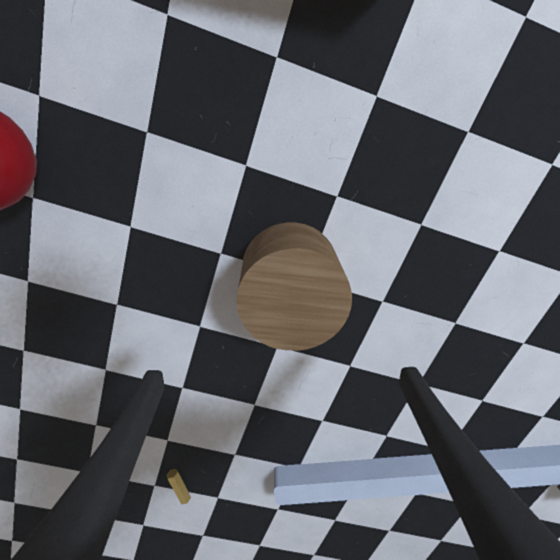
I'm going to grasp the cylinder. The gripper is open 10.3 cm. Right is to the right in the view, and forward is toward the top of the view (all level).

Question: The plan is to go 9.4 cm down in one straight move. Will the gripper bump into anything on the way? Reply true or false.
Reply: true
